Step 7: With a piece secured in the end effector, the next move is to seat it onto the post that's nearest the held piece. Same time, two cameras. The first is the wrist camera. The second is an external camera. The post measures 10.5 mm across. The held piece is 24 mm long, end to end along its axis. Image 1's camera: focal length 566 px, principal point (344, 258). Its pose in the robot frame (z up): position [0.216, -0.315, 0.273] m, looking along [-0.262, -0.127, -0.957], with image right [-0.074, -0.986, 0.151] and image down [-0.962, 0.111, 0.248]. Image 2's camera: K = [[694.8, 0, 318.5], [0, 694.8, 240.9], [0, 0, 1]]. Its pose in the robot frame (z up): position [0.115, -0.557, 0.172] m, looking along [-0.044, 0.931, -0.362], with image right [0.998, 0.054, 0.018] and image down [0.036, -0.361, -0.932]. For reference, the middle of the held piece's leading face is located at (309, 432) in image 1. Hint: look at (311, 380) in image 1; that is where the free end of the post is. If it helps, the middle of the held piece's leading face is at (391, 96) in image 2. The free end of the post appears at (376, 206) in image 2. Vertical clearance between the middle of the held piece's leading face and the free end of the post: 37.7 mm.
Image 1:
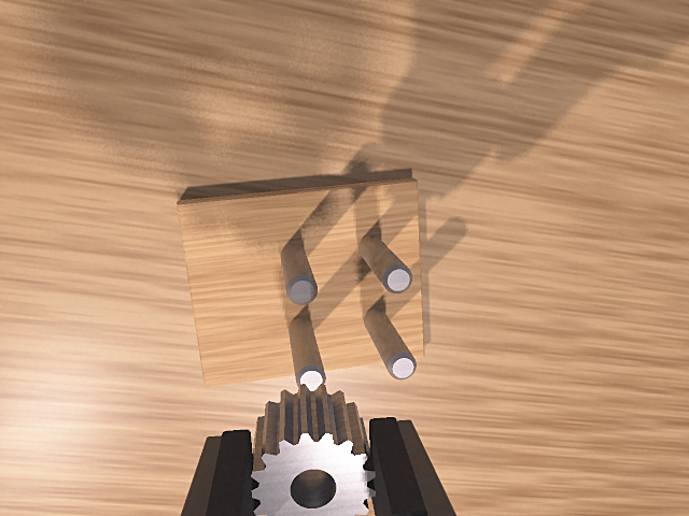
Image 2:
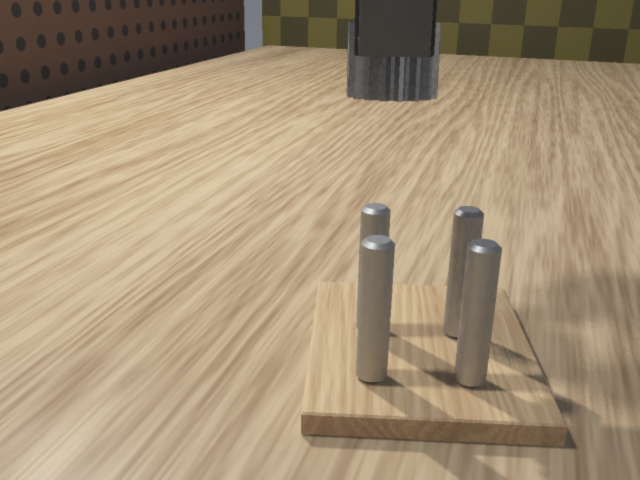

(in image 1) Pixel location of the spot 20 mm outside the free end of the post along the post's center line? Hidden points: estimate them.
(317, 410)

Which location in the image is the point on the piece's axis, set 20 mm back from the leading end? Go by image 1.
(312, 478)

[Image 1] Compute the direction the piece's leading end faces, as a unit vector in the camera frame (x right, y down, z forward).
[-0.09, -0.27, 0.96]

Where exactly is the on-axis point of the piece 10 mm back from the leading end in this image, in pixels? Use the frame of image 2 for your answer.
(392, 66)

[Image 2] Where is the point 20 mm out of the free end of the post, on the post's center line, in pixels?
(378, 150)

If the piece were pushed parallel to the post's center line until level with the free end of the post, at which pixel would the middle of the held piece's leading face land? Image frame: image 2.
(385, 203)

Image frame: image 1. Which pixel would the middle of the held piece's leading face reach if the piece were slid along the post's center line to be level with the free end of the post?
(299, 373)

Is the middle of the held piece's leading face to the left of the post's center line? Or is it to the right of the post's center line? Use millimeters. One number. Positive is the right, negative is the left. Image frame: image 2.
+3

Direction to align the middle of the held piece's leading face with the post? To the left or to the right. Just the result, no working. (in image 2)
left

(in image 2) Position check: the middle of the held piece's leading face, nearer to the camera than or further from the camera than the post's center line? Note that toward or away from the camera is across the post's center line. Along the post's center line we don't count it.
further

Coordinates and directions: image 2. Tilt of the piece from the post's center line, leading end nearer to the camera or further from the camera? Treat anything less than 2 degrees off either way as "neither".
nearer

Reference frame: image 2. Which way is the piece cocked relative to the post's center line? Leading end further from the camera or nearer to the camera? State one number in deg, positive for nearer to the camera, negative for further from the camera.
+3

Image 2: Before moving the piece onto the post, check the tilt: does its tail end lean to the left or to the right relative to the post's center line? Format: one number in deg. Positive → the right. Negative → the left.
-1

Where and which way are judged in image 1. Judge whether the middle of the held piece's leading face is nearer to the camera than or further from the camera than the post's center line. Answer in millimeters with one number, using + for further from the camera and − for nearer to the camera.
-4

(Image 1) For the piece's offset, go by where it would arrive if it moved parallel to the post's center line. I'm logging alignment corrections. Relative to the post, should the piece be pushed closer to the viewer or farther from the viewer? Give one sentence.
It should be pushed farther from the viewer.
